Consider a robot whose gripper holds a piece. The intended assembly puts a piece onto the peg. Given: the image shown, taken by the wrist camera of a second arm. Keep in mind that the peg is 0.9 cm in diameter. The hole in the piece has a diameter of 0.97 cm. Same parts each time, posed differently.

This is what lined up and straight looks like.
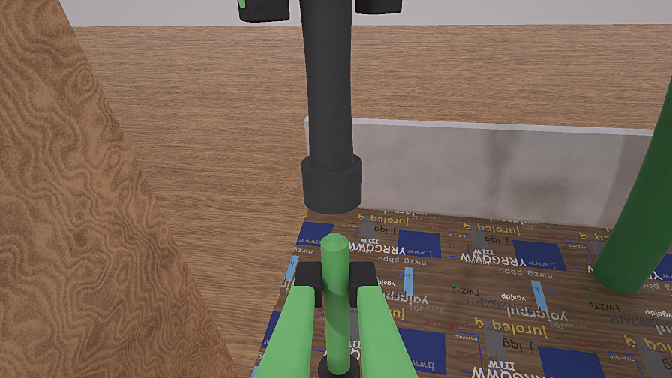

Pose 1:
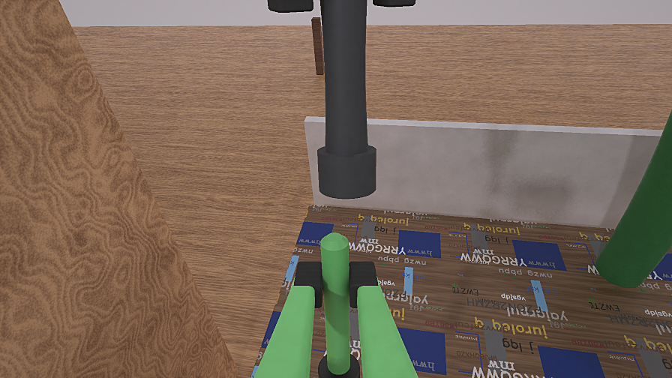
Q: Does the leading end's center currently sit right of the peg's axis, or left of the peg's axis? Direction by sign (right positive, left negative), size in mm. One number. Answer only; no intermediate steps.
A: 4.4
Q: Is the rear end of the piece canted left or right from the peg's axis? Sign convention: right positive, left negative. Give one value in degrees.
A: 0
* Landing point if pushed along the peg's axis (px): (348, 231)
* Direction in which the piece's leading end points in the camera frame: [0.03, 0.94, 0.33]

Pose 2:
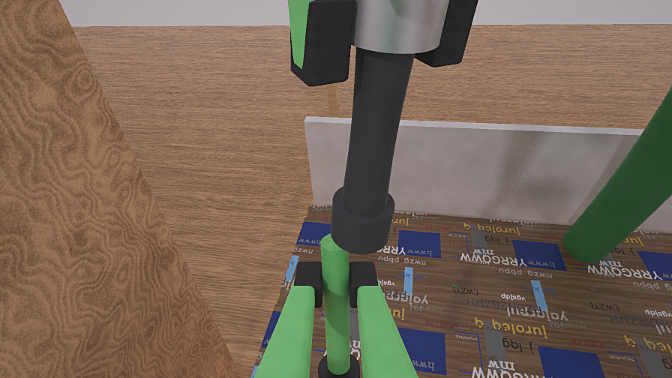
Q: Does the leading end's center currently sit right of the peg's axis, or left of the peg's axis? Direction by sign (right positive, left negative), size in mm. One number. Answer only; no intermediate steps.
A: 7.7
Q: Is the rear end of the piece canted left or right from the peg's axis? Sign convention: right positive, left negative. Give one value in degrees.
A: 5
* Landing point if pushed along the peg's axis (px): (359, 246)
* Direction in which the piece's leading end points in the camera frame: [-0.06, 0.78, 0.62]
